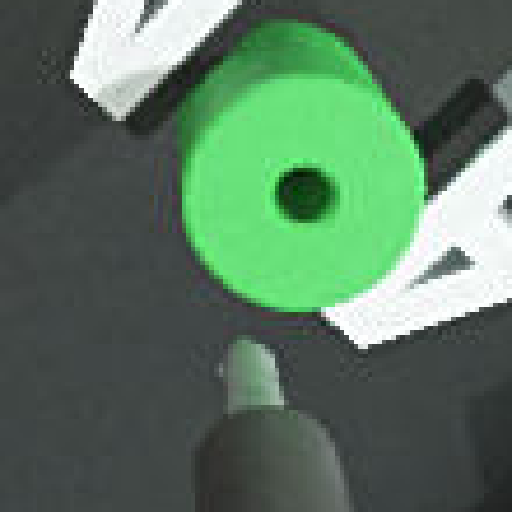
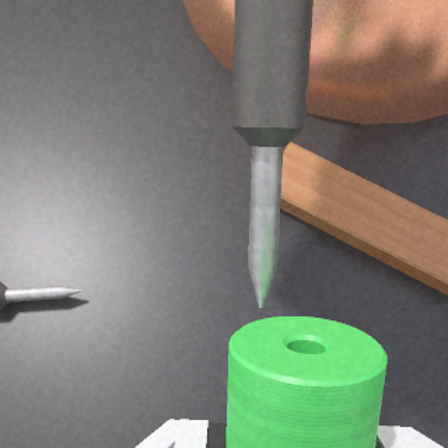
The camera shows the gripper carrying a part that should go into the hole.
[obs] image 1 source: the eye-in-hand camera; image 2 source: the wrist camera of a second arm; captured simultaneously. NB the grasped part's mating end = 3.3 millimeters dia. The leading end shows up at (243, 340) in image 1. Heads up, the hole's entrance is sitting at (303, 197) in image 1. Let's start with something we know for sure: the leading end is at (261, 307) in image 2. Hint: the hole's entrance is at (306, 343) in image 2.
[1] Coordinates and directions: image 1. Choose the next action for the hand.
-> Move the part 6 mm right and 9 mm closer to the camera. Then guide it straight in.
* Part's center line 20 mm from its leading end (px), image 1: (265, 469)
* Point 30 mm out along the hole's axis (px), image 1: (358, 365)
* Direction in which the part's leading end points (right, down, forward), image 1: [0.01, -0.28, 0.96]
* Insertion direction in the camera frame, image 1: [0.02, -0.28, 0.96]
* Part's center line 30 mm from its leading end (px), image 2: (272, 25)
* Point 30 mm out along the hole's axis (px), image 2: (334, 6)
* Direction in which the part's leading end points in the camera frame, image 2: [-0.01, 0.95, 0.31]
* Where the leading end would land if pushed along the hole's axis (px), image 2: (260, 308)
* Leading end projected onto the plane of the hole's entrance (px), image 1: (243, 339)

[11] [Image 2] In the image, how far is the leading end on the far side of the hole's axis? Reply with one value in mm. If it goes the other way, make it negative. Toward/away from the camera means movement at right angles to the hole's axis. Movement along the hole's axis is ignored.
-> 9
